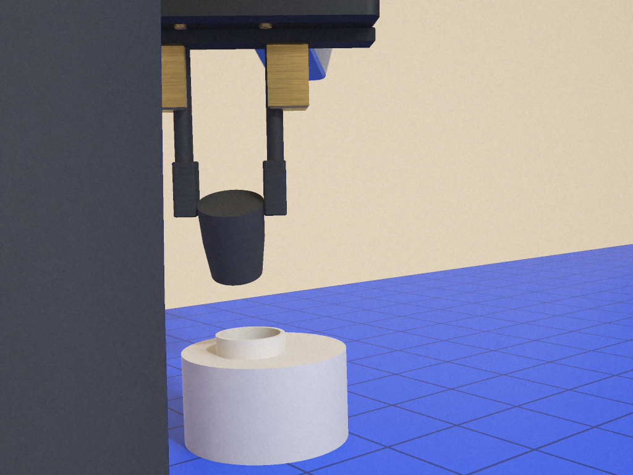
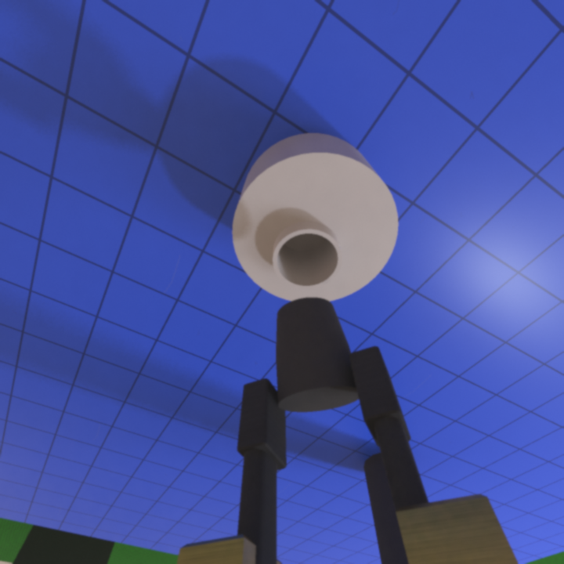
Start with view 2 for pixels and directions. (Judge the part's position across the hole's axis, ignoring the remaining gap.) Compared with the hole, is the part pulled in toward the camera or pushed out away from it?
Pushed out

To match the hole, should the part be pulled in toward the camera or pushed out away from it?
Pulled in

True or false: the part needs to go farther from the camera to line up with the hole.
False

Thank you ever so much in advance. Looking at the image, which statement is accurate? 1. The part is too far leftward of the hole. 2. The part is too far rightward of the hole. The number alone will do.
1

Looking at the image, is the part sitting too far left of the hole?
Yes

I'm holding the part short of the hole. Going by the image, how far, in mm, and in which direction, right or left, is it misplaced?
2.8 mm, left

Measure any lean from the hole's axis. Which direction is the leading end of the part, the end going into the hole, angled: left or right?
left

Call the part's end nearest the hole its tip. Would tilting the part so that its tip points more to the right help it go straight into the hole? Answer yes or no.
yes

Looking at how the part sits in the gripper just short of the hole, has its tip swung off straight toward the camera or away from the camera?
Its tip has swung 21.1° toward the camera.

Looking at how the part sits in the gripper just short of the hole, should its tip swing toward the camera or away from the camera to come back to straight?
Its tip should swing 21.1° away from the camera.

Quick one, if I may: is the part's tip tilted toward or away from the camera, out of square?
Toward
